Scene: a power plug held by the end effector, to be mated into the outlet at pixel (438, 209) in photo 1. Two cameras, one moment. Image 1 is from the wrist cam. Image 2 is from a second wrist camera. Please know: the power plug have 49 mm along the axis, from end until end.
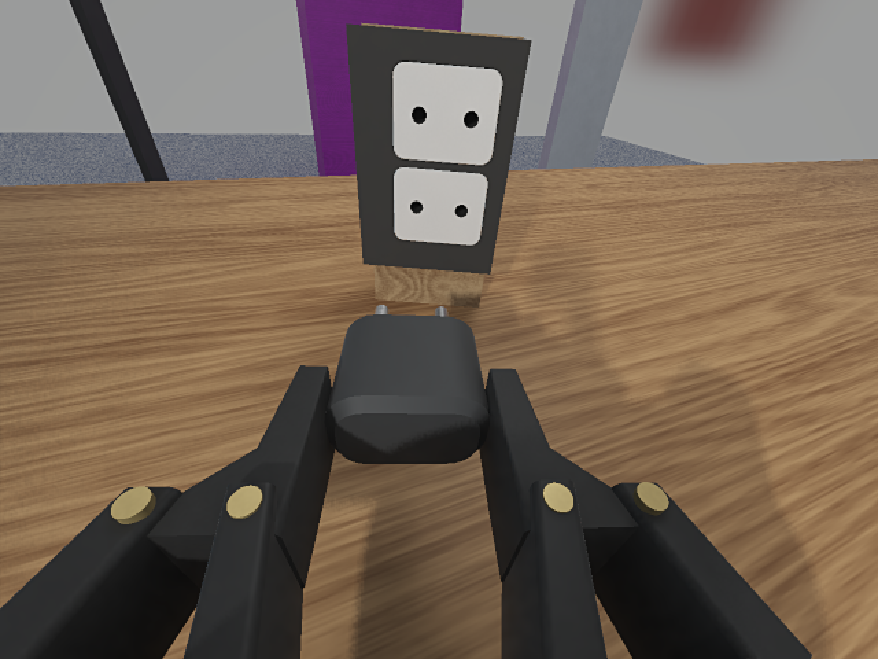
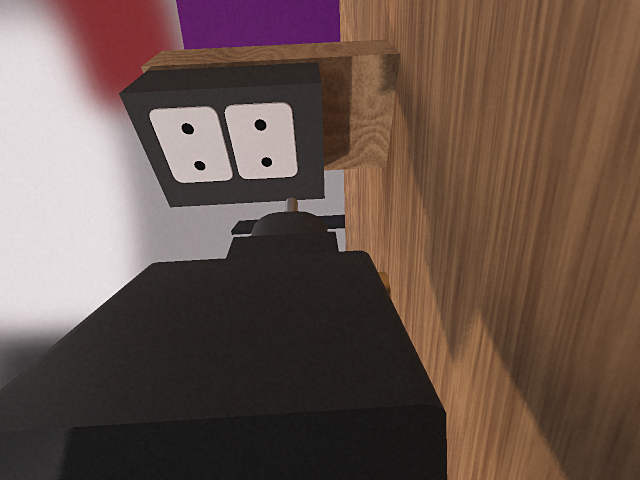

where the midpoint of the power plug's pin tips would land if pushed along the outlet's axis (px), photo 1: (424, 240)

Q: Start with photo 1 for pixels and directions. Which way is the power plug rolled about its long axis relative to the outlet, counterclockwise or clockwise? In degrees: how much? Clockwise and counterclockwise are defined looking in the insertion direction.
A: 0.0°
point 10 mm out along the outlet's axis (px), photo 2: (262, 154)
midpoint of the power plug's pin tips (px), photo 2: (294, 224)

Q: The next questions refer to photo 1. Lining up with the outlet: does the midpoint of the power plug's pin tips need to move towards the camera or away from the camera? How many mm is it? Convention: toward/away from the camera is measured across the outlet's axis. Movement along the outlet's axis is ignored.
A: towards, 15.1 mm

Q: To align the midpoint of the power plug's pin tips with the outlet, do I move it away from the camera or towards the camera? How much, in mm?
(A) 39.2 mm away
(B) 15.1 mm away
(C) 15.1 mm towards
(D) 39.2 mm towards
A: C
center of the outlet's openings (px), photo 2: (263, 144)
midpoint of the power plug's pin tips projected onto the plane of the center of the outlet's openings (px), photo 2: (295, 153)
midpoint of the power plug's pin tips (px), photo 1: (411, 310)
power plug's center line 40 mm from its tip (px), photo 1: (409, 407)
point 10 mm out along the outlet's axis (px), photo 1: (437, 217)

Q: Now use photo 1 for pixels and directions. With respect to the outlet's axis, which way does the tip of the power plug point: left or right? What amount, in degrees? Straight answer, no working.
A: left, 5.0°

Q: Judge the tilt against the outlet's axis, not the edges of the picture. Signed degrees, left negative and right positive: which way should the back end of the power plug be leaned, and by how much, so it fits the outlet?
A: -5.0°

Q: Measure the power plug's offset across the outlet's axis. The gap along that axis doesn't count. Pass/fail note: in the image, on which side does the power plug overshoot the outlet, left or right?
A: Left

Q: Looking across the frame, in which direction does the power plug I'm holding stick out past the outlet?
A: To the left.
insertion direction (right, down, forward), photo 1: [0.04, -0.61, 0.79]

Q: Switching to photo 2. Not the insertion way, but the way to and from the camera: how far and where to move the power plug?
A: 2.5 mm closer to the camera

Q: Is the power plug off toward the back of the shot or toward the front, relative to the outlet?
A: Toward the back
